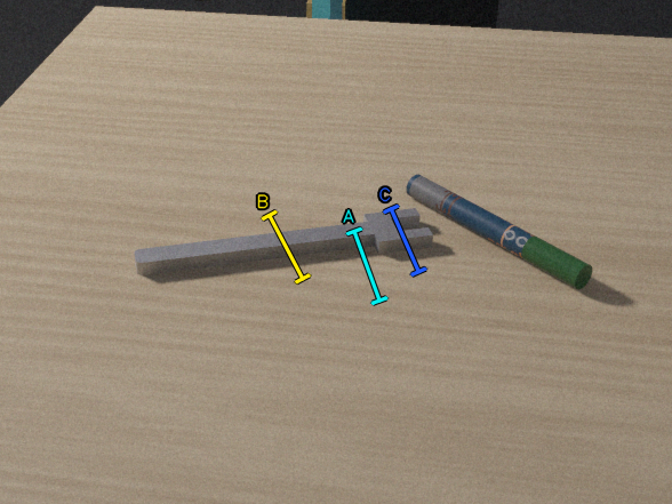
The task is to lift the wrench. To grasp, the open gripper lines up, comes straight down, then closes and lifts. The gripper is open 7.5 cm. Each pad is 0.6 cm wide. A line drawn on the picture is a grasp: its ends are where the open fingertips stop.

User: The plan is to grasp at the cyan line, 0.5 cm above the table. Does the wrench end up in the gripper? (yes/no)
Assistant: no
